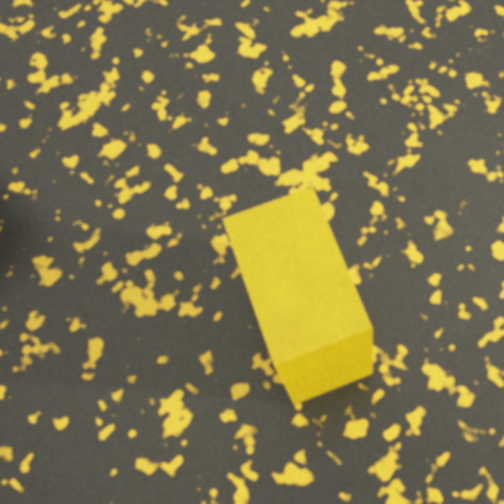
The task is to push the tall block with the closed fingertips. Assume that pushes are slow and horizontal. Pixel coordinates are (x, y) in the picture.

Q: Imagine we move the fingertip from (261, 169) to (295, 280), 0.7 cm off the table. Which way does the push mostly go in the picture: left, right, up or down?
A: down

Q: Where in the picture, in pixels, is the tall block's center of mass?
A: (302, 301)

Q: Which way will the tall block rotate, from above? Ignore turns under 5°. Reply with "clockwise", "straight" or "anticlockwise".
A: straight
